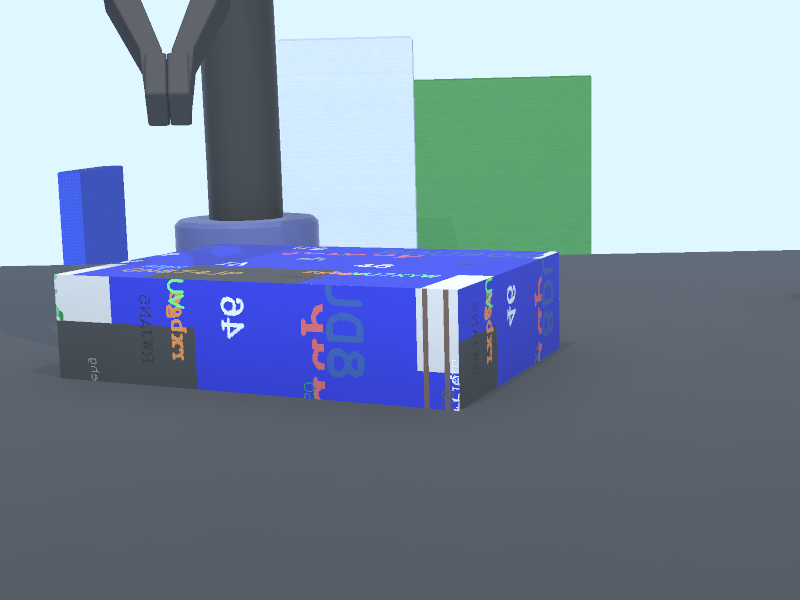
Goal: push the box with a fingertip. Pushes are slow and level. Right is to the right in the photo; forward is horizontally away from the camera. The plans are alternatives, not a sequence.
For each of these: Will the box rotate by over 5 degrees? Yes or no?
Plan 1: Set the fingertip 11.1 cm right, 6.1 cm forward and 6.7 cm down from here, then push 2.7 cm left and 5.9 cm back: Yes
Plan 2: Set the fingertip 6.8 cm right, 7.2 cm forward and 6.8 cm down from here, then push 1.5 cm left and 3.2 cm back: No
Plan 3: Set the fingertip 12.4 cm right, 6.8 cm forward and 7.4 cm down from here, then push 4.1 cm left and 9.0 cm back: Yes
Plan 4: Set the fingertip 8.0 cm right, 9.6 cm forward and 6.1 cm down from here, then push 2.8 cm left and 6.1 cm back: No
